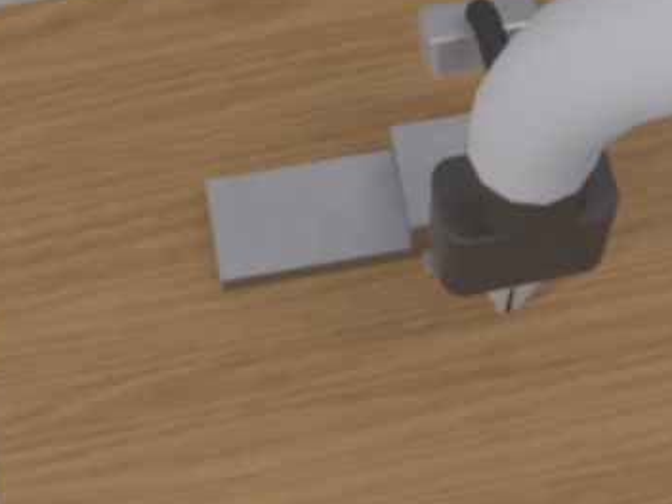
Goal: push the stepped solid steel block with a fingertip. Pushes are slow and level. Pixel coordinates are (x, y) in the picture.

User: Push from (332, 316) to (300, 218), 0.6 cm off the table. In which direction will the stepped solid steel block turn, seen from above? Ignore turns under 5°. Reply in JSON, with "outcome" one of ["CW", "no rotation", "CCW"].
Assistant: {"outcome": "CW"}
